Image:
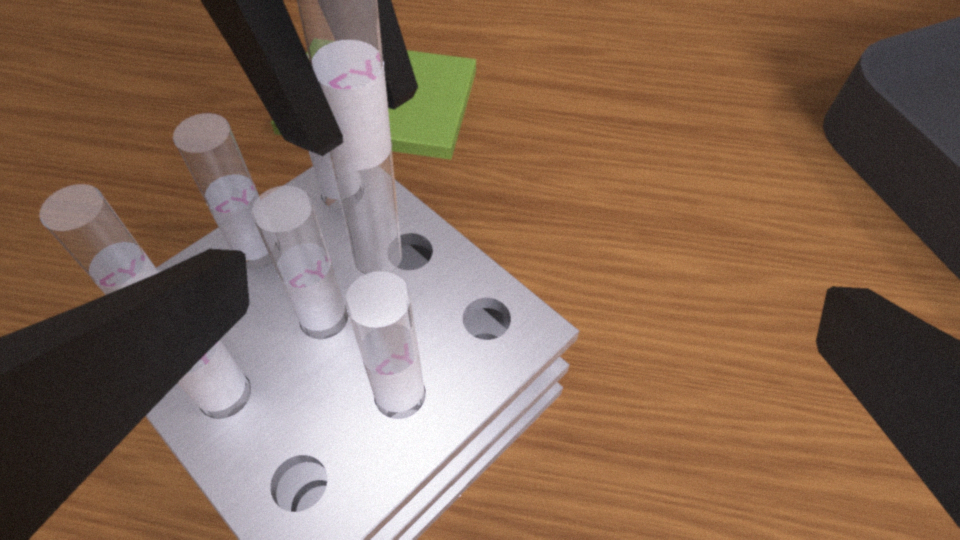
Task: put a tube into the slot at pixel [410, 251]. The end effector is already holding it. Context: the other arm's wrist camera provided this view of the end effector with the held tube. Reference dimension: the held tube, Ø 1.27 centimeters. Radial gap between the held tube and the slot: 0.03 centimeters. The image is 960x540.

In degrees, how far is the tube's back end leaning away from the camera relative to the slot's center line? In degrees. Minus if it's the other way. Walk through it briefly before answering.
Tip at (377, 257)
50 mm back along its center line: (356, 122)
If it were straight, that would be at (347, 115)
The difference has a component of 7.6 px toward the camera
At about 3.53 px/mm, that's 7.6 / 3.53 = 2.2 mm
Its back end leans asin(2.2 / 50) = 3° that way, so its tip points away from the camera
So: -3

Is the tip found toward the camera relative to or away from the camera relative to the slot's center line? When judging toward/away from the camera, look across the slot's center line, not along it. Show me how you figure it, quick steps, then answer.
Tip at (377, 257), slot at (410, 251)
Gap along the axis ≈ 15.2 mm
Pushed straight in, it lands at (384, 288)
Its miss has a component of 32.2 px toward the camera
Scale that way ≈ 2.88 px/mm
Offset = 32.2 / 2.88 = 11.2 mm
So: Toward

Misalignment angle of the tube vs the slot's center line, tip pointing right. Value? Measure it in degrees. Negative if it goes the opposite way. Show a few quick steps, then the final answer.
Tip at (377, 257)
50 mm back along its center line: (356, 122)
If it were straight, that would be at (347, 115)
The difference has a component of 7.4 px right
At about 5.1 px/mm, that's 7.4 / 5.1 = 1.5 mm
Its back end leans asin(1.5 / 50) = 2° that way, so its tip points left
So: -2
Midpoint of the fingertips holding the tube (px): (355, 121)
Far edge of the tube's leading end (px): (375, 240)
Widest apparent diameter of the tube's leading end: 44 px
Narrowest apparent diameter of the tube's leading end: 36 px
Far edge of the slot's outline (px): (406, 233)
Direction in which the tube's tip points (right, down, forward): [-0.05, 0.52, 0.85]
